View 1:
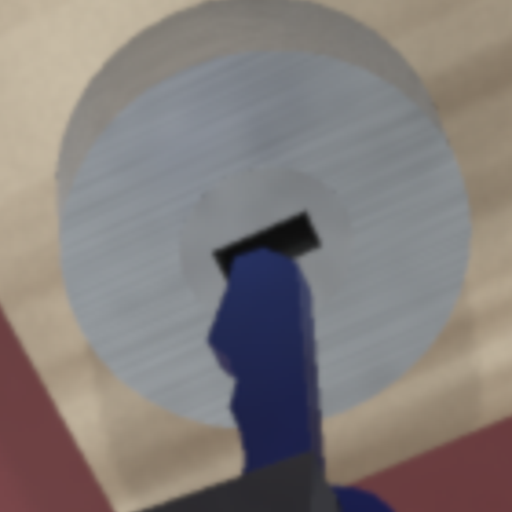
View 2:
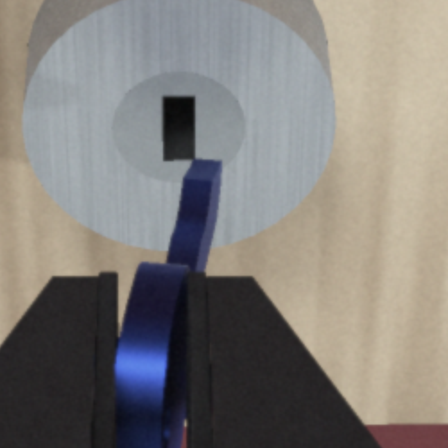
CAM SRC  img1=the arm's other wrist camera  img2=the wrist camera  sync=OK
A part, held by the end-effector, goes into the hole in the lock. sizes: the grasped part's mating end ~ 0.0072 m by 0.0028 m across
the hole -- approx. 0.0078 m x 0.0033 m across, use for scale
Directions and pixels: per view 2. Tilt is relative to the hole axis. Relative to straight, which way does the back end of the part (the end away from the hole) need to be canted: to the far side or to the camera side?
Far side
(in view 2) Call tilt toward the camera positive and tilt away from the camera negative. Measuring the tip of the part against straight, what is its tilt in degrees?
-7.6°
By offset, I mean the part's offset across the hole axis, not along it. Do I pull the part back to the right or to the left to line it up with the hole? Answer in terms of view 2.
left
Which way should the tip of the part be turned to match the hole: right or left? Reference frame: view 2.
Left
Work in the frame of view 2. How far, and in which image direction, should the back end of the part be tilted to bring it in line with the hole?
8.0° to the right
